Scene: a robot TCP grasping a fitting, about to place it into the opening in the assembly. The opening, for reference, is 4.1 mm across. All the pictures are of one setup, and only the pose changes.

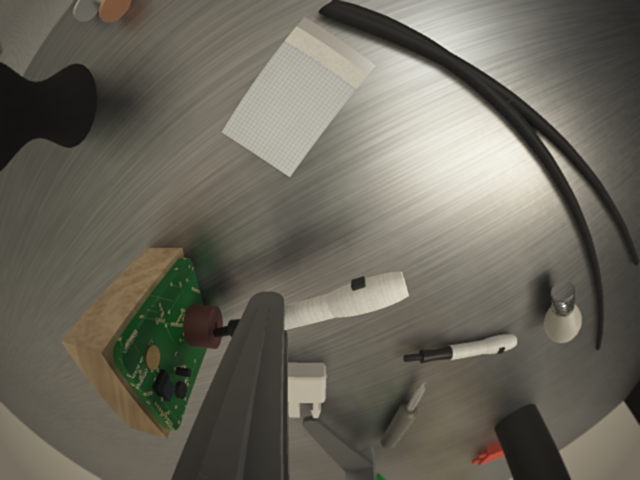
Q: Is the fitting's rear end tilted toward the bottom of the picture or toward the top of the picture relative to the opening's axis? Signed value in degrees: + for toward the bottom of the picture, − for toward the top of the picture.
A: -12
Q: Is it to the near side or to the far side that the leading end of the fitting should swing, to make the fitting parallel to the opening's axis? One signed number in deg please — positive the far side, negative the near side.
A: -23
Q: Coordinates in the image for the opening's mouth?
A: (216, 327)

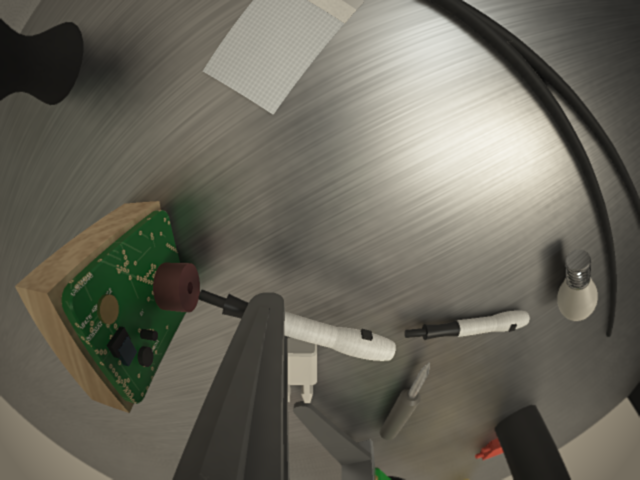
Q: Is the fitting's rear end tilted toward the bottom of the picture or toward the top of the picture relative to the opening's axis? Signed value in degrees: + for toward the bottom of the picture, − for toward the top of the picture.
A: +17
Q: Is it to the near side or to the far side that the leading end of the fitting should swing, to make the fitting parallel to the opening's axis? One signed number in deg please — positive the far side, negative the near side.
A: +12
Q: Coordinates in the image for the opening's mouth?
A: (190, 287)

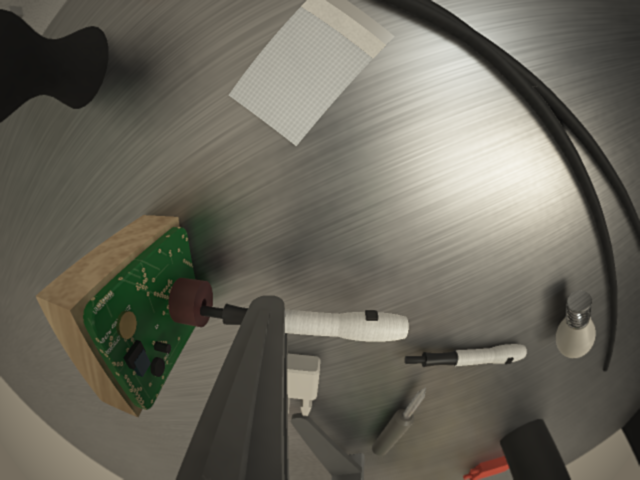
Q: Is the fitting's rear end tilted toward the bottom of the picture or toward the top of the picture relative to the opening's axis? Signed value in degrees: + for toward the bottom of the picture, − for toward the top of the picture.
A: 0
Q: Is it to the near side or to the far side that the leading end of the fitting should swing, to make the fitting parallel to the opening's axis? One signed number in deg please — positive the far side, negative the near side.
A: +1
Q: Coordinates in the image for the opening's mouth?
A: (204, 304)

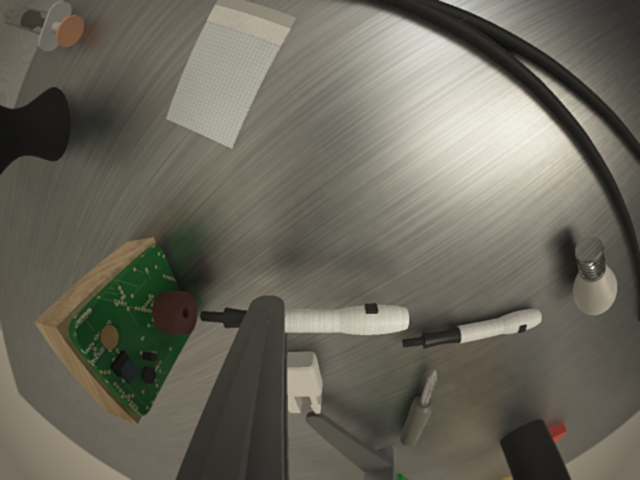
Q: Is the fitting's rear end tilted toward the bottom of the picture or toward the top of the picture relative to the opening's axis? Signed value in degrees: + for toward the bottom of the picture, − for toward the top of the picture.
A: +4
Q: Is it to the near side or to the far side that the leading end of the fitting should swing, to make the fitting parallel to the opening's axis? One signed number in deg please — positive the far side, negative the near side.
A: +8
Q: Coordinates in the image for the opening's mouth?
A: (185, 313)

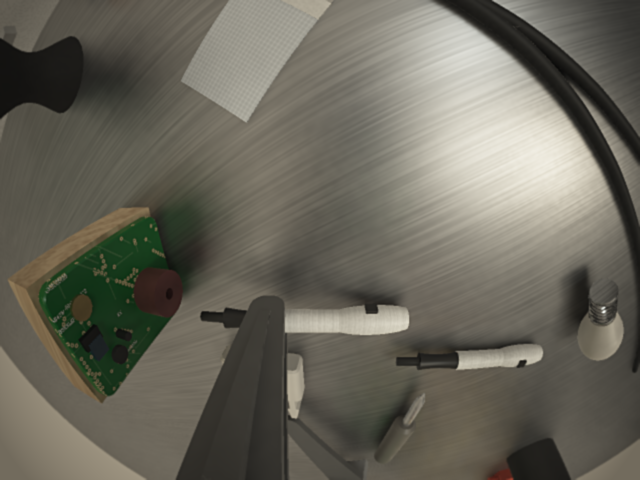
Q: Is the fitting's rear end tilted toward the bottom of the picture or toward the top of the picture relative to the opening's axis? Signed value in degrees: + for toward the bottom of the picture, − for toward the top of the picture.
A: -5
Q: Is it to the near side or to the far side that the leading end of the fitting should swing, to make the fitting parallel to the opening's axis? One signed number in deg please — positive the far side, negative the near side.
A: +6
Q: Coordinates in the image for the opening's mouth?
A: (169, 293)

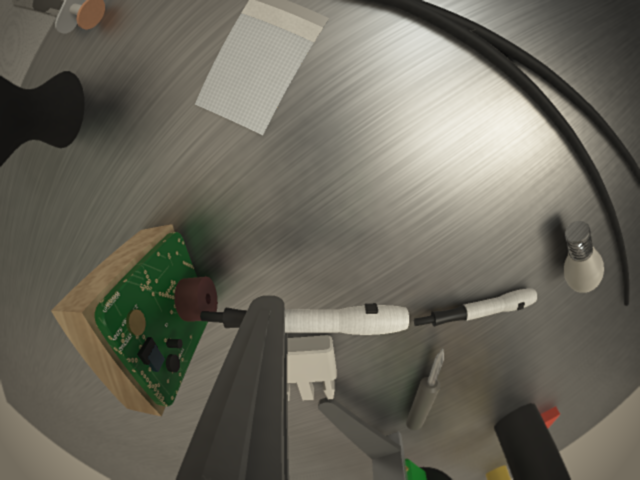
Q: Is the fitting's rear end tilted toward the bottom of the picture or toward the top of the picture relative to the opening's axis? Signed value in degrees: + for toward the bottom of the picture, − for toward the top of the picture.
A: +6
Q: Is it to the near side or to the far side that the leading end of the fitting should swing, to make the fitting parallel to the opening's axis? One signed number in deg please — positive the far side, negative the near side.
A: +5
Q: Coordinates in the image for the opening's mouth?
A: (208, 298)

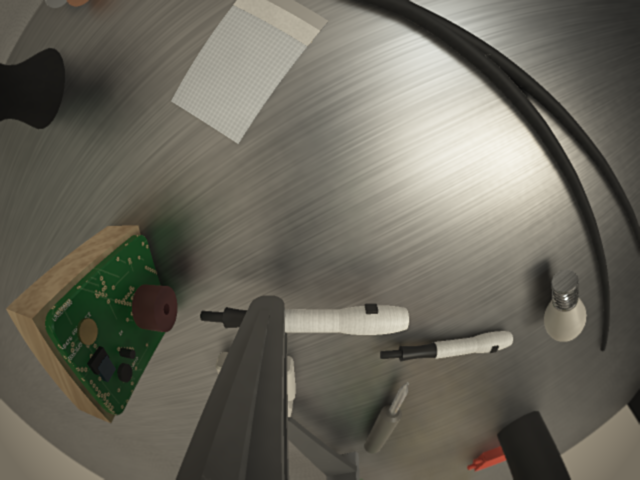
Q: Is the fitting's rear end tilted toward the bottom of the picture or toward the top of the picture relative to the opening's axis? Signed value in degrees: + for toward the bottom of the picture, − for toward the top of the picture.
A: 0
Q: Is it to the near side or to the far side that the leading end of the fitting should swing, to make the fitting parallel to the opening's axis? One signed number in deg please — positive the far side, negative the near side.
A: 0
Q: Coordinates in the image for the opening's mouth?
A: (166, 309)

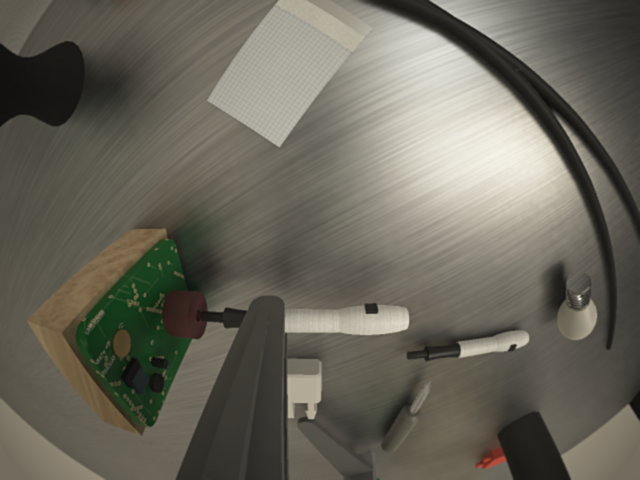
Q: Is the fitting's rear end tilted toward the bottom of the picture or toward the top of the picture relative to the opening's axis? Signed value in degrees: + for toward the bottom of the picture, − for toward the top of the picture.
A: 0
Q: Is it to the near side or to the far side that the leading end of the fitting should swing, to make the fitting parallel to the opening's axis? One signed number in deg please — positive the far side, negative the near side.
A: 0
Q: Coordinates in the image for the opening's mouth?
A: (198, 315)
